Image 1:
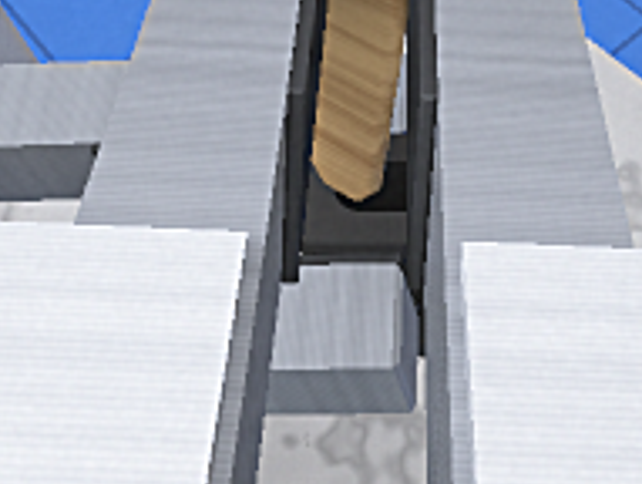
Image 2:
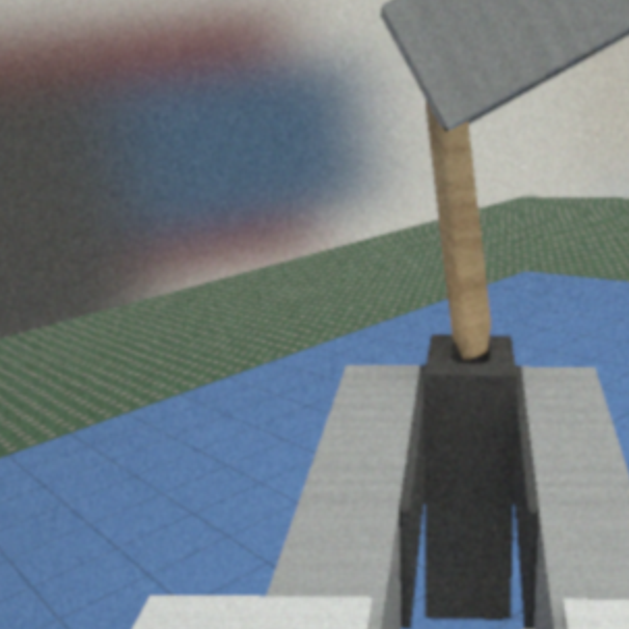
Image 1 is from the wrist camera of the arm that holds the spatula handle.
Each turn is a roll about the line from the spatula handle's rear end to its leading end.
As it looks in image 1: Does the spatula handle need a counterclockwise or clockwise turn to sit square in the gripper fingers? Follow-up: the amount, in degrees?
counterclockwise, 28 degrees
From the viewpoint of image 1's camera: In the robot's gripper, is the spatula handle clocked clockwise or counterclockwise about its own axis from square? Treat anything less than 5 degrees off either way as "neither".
clockwise
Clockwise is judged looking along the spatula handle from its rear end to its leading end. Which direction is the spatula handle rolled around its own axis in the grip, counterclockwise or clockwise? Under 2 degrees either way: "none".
clockwise
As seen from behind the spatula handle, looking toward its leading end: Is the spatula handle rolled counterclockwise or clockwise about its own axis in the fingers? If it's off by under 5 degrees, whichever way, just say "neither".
clockwise
